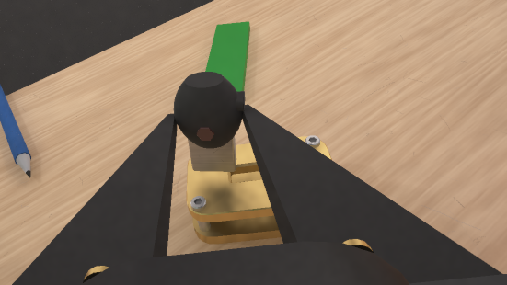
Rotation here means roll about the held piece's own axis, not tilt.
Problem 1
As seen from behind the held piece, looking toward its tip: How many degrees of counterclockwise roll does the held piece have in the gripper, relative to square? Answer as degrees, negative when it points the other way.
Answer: -11
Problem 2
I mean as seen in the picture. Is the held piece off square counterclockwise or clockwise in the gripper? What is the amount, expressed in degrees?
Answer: Clockwise, 11°
